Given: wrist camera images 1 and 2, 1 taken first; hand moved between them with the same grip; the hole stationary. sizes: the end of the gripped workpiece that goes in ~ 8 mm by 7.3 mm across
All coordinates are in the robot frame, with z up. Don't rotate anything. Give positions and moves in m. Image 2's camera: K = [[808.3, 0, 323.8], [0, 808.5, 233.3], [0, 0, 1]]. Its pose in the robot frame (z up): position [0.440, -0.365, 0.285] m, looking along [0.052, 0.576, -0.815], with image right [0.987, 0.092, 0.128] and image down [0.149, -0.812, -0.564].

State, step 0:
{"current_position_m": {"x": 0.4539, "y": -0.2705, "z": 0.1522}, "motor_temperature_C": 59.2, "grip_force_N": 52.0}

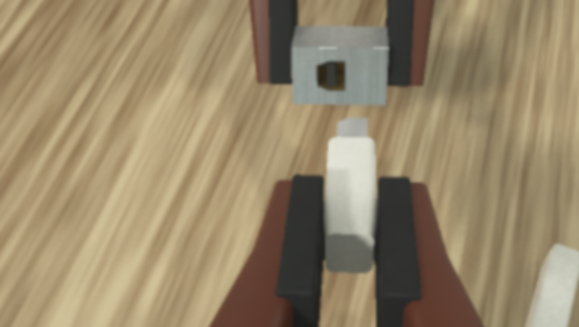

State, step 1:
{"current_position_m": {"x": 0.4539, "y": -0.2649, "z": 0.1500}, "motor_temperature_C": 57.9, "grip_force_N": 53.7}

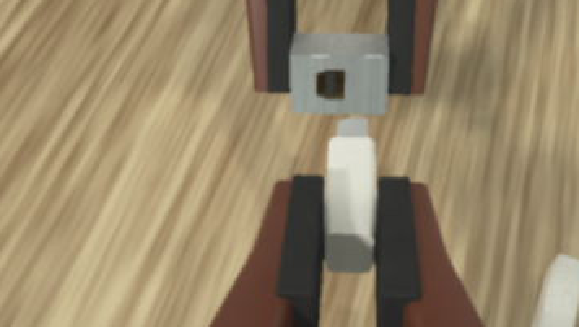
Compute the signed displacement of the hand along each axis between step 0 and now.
{"x": 0.0000, "y": 0.0056, "z": -0.0022}

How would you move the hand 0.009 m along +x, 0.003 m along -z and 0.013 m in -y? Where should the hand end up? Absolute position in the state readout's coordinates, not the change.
{"x": 0.4629, "y": -0.2779, "z": 0.1470}

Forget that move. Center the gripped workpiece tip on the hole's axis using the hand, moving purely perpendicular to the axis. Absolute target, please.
{"x": 0.4472, "y": -0.2634, "z": 0.1538}

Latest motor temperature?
57.9 C
